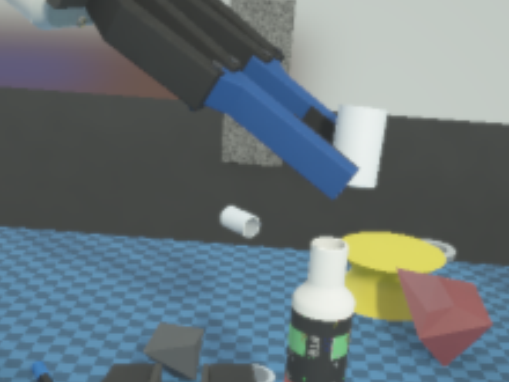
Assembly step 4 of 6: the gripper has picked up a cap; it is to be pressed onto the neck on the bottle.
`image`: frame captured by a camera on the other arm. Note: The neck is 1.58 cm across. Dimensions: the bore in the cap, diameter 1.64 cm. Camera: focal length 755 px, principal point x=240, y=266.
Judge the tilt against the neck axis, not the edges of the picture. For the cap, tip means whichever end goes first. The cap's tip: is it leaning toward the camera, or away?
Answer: toward

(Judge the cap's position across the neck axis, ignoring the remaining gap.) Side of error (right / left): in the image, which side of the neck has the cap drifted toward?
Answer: Right

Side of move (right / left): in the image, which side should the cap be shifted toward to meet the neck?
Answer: Left

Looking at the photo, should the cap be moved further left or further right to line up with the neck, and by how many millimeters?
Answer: Further left, 6 mm
